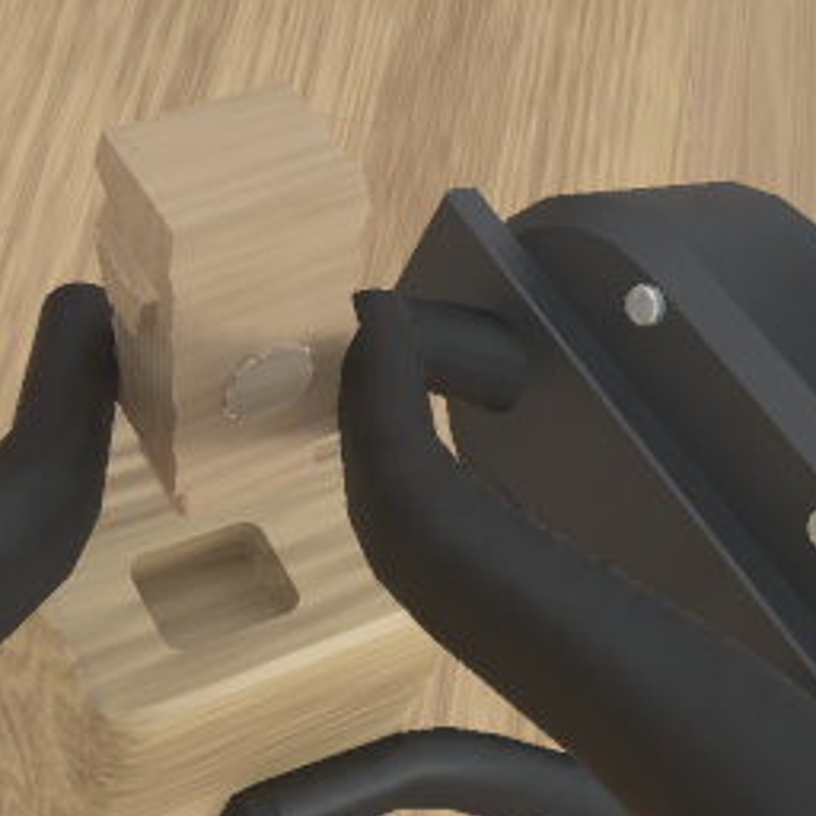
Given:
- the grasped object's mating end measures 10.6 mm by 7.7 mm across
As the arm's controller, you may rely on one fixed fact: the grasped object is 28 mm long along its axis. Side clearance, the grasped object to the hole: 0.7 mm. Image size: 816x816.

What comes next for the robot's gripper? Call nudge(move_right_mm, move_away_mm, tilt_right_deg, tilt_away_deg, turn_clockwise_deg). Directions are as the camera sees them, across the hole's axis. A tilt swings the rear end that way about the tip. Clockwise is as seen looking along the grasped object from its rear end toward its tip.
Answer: nudge(1.9, 1.8, 9, 1, 0)

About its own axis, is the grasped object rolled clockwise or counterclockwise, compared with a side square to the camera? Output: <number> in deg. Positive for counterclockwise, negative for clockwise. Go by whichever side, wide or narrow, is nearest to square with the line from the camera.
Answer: 27

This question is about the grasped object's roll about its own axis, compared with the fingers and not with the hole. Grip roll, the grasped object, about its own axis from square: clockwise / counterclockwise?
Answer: Counterclockwise
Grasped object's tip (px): (226, 458)
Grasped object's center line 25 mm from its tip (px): (231, 193)
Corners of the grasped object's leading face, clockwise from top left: (139, 446), (265, 398), (313, 470), (183, 522)
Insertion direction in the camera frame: [-0.24, 0.68, 0.69]
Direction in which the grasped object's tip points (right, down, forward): [-0.08, 0.70, 0.71]
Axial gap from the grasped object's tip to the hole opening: 18.0 mm
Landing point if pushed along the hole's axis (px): (186, 595)
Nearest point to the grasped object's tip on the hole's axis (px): (258, 446)
